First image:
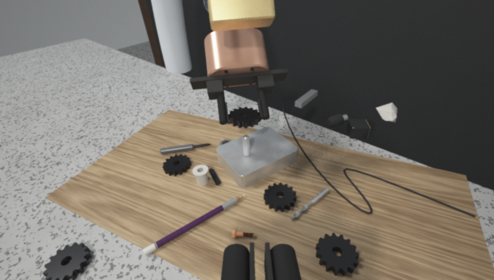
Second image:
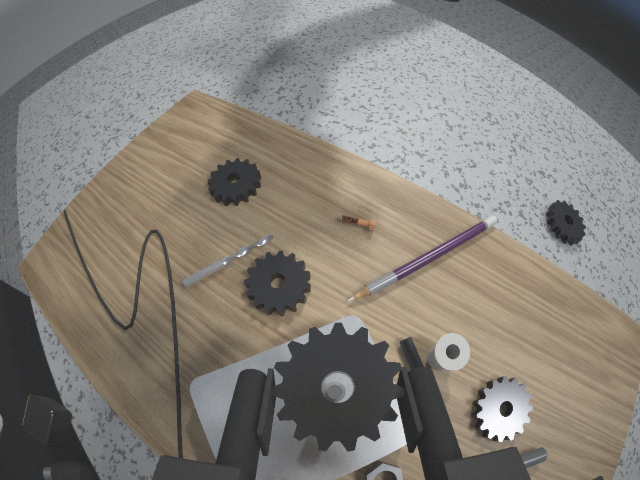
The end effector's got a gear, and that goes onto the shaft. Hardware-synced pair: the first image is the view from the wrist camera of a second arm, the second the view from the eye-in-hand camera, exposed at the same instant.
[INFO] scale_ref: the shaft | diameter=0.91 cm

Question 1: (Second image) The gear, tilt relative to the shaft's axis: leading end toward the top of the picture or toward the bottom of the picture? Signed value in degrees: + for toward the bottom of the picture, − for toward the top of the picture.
-1

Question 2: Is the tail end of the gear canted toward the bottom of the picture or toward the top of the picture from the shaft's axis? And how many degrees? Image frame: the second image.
1° down
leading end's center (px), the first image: (244, 119)
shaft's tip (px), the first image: (245, 135)
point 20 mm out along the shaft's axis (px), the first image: (244, 123)
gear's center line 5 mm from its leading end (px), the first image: (244, 116)
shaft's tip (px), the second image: (334, 391)
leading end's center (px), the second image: (337, 387)
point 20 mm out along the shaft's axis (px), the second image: (337, 389)
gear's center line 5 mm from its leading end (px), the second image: (337, 387)
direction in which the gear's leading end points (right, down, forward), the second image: [0.04, 0.46, 0.88]
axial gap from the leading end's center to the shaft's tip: 26.1 mm
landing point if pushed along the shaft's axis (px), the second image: (334, 390)
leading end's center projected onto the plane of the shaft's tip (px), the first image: (245, 136)
